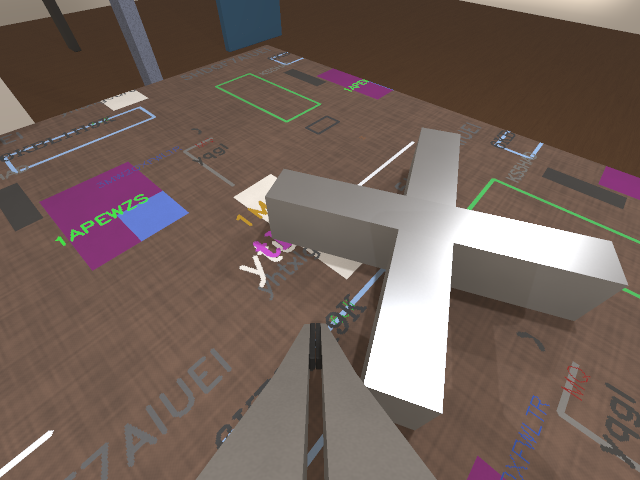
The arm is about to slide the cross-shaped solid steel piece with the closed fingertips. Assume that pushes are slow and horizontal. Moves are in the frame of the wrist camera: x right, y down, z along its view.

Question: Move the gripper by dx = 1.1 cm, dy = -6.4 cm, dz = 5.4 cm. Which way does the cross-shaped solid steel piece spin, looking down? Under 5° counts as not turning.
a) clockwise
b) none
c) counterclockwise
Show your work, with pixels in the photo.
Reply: The push goes from (315, 327) to (334, 205).
In the photo, it goes mostly up.
The center of mass is at (419, 239). Projected to the push's height, it's at (413, 252).
The push's line passes left of the center of mass.
Pushing up, left of the center of mass, turns it clockwise.
Answer: a

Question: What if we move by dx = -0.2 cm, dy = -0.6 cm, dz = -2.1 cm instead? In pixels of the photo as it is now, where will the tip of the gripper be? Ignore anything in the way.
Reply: (309, 328)

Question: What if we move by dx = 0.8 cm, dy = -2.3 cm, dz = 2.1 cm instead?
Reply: (330, 274)

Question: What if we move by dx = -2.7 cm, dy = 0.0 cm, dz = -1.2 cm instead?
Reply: (251, 336)
